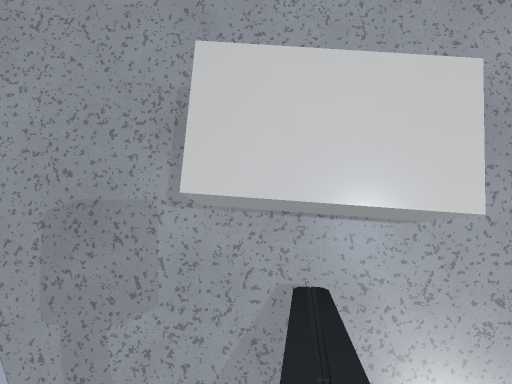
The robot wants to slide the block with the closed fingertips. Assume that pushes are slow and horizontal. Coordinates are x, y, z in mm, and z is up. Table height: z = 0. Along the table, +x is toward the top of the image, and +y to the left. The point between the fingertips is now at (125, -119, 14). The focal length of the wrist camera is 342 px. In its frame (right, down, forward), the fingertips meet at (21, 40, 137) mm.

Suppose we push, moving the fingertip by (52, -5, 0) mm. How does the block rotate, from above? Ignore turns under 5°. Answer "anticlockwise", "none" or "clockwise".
none
